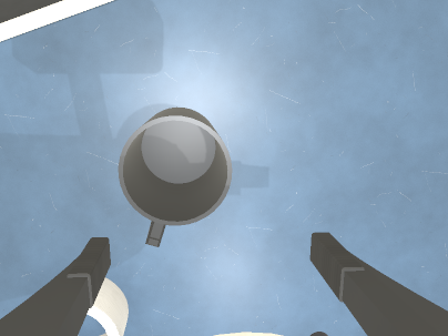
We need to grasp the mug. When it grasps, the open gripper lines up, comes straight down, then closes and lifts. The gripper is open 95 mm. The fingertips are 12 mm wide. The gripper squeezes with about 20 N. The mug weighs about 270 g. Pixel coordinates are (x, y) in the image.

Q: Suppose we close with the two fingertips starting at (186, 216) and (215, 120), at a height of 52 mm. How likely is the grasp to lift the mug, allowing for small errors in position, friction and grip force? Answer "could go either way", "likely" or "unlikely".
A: could go either way
